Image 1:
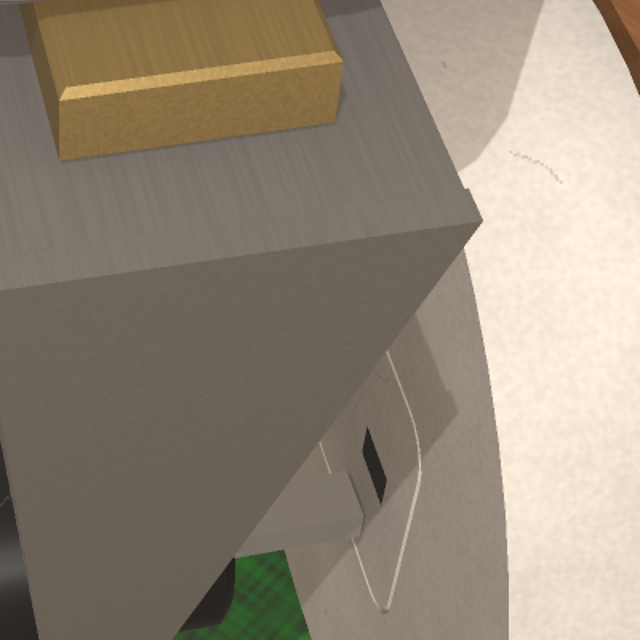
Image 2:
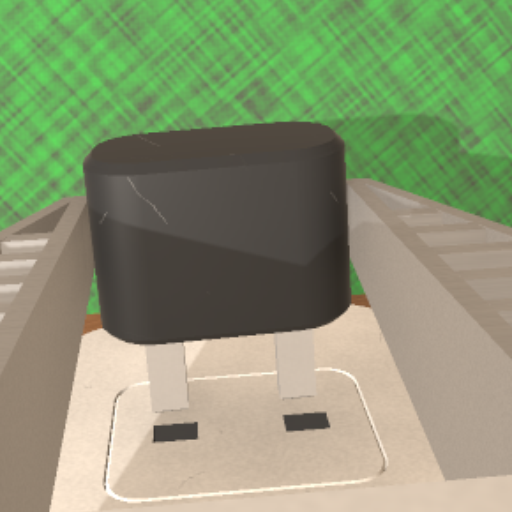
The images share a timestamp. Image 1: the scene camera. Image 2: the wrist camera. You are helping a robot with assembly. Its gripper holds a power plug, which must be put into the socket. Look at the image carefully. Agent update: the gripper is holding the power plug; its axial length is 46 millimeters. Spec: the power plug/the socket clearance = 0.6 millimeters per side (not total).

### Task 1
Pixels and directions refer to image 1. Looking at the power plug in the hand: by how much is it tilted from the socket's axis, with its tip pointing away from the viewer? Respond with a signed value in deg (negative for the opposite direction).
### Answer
0.9
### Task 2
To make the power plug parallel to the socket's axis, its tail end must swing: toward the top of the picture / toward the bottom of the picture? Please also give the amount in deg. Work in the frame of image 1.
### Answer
up, 1.2°
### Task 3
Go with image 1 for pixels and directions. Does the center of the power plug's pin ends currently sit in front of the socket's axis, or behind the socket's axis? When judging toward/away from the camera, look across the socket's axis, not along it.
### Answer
behind
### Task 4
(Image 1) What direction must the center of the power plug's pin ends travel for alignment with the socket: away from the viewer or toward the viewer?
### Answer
toward
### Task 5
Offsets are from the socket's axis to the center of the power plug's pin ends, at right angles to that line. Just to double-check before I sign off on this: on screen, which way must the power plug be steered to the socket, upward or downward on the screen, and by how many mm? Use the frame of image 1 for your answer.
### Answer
Upward, 3.9 mm
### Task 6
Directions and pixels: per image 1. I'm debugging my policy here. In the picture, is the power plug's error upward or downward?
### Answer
Downward
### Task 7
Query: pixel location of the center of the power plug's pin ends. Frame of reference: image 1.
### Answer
(328, 424)
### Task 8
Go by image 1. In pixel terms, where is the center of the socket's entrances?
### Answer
(346, 387)
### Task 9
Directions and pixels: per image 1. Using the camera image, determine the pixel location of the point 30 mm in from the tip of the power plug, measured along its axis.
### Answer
(76, 468)
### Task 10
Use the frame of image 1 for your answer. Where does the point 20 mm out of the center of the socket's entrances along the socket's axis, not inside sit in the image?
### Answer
(175, 413)
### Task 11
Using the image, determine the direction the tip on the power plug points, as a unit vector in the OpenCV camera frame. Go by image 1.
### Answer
[0.98, -0.16, 0.09]
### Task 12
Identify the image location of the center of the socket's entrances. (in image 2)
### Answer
(241, 426)
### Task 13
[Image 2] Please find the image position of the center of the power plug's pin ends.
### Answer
(234, 400)
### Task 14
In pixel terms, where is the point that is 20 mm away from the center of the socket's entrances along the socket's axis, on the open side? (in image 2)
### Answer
(235, 317)
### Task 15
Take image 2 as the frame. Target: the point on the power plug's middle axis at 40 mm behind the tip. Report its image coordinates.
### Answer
(216, 179)
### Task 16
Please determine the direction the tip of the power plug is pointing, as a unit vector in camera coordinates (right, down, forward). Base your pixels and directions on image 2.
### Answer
[0.07, 0.97, 0.25]
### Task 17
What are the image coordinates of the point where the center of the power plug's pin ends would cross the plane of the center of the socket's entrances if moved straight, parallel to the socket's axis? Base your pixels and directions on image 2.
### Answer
(234, 409)
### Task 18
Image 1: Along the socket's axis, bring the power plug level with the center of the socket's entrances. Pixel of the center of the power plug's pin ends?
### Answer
(342, 422)
